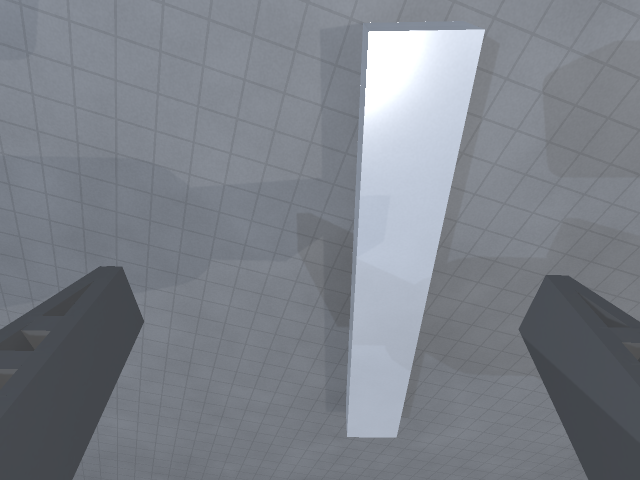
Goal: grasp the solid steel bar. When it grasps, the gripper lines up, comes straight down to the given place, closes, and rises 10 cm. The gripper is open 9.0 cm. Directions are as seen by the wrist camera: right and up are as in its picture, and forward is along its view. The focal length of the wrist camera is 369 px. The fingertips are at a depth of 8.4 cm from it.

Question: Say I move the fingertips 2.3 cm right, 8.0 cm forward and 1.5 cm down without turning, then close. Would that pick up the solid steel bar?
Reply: Yes.

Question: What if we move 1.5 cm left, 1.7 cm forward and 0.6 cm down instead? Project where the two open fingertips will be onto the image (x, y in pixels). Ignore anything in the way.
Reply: [108, 308] and [438, 315]

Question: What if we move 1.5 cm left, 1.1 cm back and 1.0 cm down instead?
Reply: [29, 351] and [483, 361]

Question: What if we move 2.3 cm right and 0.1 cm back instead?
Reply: [235, 296] and [637, 304]

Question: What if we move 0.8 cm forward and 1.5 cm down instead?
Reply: [150, 351] and [512, 358]

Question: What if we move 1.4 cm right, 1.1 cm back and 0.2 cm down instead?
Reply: [176, 312] and [632, 321]

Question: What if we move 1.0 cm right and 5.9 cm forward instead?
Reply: [236, 272] and [469, 277]

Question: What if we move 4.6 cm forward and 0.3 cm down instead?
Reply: [200, 283] and [456, 289]
